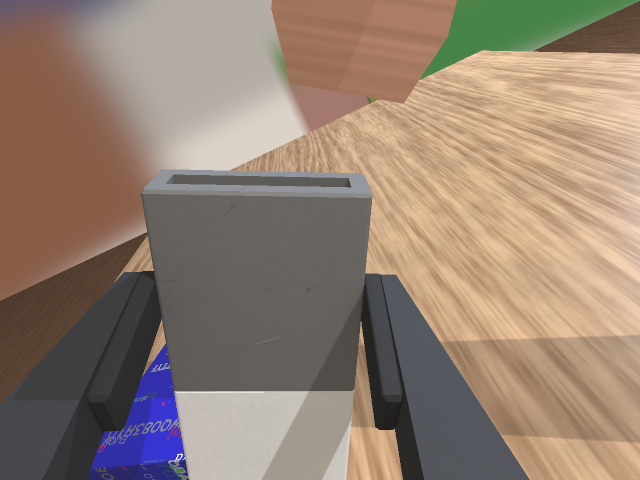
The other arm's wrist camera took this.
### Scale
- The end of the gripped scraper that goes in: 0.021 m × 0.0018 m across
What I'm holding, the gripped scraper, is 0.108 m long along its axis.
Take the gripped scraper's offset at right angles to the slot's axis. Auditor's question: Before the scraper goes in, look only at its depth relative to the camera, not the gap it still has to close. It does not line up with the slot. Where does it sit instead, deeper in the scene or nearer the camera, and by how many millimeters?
Deeper in the scene, 5 mm

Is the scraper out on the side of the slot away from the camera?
Yes

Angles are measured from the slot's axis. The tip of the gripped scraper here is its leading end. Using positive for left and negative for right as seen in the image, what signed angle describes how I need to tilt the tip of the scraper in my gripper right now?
-6.8°

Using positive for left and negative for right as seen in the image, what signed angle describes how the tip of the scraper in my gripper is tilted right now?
6.8°

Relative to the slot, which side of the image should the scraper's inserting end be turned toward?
Right

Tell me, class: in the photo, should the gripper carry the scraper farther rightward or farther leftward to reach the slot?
It should carry it farther leftward.

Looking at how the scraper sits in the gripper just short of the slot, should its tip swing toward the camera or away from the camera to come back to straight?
Its tip should swing 2.0° away from the camera.

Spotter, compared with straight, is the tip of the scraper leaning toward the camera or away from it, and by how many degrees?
Toward the camera, 2.0°

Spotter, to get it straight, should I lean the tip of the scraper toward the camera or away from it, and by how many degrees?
Away from the camera, 2.0°
